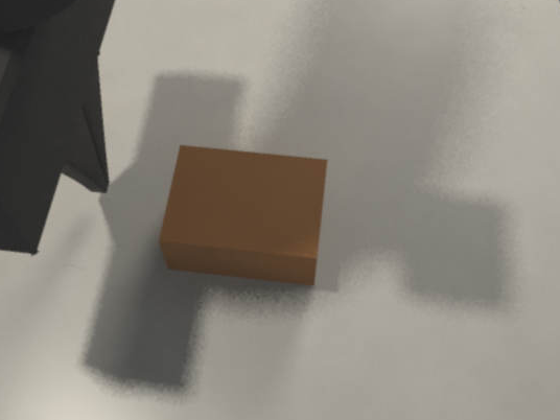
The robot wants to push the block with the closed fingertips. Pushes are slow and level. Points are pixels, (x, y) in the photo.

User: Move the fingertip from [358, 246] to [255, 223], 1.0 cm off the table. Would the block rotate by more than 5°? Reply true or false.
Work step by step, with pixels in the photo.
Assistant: In the photo, it goes mostly left.
The center of mass is at [246, 215]. Projected to the push's height, it's at [247, 219].
The push's line passes through the center of mass.
Pushing left, through the center of mass, slides it with almost no turn.
Answer: false
